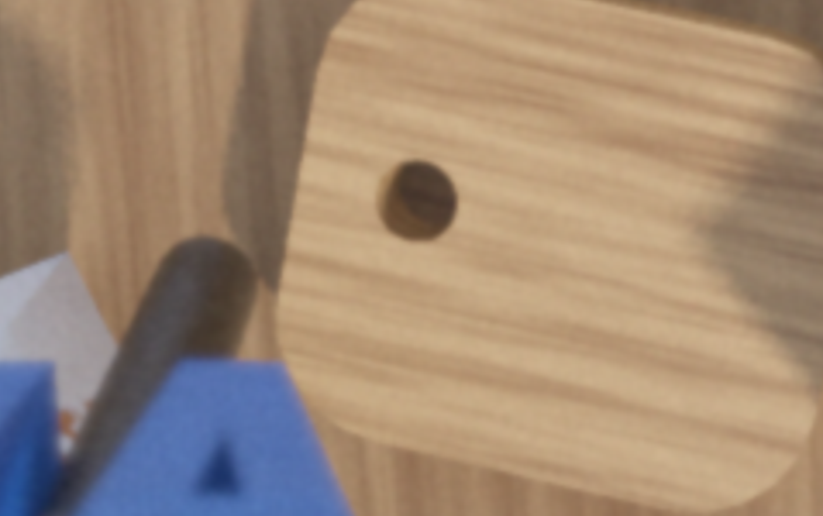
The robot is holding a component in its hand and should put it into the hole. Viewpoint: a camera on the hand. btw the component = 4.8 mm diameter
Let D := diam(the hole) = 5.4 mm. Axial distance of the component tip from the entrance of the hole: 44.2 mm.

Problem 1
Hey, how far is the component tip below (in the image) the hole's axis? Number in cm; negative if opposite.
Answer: -0.2
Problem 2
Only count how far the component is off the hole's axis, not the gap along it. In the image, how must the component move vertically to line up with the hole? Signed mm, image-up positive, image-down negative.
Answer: -2 mm
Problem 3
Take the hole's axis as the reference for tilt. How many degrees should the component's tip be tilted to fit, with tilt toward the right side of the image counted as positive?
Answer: 8°
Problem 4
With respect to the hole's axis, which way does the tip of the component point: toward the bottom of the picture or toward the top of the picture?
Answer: up
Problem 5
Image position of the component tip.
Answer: (206, 285)
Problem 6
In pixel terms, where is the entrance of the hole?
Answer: (416, 201)
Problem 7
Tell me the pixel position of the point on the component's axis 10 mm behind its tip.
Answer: (175, 360)
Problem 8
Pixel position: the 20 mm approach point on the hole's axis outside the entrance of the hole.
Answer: (346, 250)
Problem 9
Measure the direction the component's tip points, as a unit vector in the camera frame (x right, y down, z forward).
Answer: [0.00, -0.37, 0.93]
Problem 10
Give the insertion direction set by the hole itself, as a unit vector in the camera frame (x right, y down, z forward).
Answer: [0.15, -0.23, 0.96]
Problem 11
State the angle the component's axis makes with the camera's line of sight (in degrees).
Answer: 20
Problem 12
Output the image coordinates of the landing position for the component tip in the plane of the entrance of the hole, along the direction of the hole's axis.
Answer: (401, 167)
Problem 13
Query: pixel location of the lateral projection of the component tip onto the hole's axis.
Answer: (228, 332)
